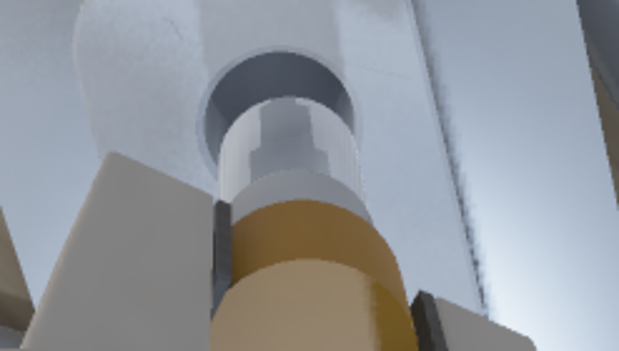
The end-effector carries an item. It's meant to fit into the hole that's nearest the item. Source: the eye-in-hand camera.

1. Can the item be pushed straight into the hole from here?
Yes. It's lined up and straight, so guide it straight in.
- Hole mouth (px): (279, 128)
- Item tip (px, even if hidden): (288, 162)
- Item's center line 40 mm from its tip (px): (303, 329)
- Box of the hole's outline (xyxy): [204, 54, 355, 200]
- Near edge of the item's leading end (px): (283, 101)
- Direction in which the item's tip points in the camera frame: [0.00, -0.38, 0.92]
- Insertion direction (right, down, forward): [0.00, -0.38, 0.92]
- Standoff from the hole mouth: 9.1 mm
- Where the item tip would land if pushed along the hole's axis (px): (285, 133)
